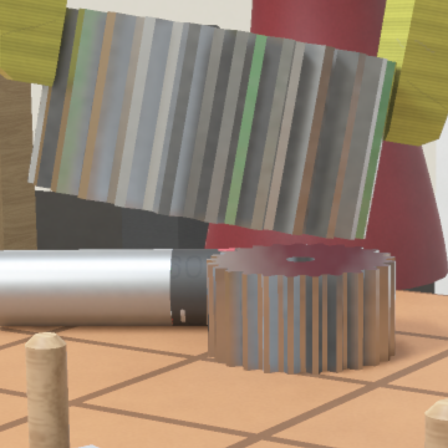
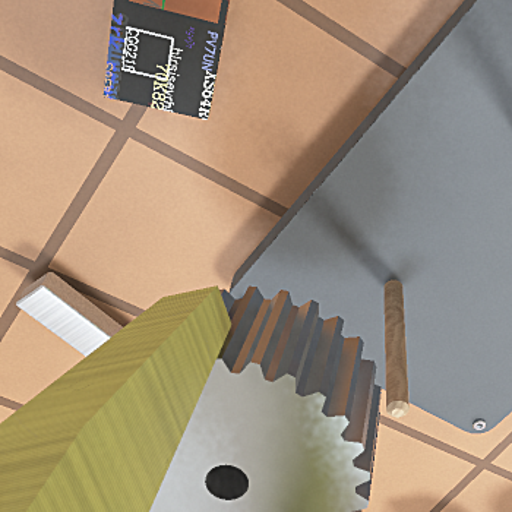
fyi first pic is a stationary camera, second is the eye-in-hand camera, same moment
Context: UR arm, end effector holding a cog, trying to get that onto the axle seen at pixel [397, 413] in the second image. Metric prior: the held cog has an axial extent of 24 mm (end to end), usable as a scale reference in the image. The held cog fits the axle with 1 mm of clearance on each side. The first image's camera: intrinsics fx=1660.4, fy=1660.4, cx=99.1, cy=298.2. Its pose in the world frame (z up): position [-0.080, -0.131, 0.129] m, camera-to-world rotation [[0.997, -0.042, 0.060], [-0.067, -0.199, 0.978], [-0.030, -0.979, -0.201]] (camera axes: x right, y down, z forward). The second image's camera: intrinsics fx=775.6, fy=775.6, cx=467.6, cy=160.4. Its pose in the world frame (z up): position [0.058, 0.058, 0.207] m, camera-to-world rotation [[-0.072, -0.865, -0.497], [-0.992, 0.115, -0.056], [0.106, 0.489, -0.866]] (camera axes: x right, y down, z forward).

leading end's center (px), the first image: [196, 208]
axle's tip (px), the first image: [45, 334]
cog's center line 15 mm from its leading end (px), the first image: [214, 100]
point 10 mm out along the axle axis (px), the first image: [42, 255]
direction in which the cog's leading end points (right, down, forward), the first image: [-0.16, 0.98, 0.13]
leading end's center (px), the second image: [259, 395]
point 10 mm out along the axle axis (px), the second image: [399, 449]
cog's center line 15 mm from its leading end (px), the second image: [240, 446]
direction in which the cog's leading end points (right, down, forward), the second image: [-0.03, -0.32, 0.95]
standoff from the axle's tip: 11.4 mm
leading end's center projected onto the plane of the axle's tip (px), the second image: [266, 353]
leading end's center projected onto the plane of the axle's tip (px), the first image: [197, 289]
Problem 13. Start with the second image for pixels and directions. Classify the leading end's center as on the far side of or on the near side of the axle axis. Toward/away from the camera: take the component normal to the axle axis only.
near side
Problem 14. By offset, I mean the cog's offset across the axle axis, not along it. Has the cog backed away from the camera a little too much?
No
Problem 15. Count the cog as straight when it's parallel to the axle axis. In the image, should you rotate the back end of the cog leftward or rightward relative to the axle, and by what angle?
Rightward, 6°
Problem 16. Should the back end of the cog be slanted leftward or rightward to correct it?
It should be slanted rightward.
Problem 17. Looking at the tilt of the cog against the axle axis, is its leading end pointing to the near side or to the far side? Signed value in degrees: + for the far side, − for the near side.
10
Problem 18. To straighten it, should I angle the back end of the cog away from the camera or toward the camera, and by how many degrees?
Away from the camera, 10 degrees
